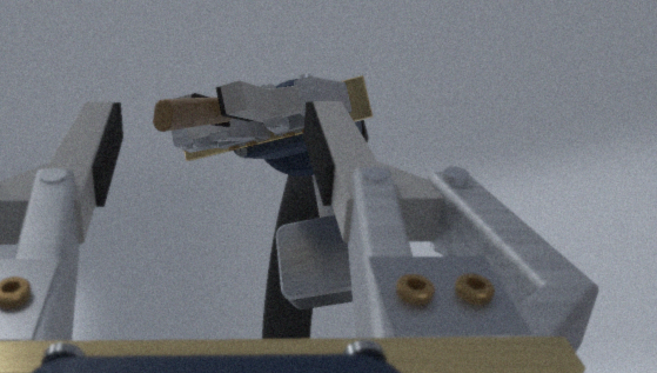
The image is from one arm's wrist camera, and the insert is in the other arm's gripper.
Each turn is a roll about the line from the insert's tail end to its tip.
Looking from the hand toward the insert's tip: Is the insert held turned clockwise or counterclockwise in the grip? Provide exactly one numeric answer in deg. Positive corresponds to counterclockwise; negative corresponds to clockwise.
23
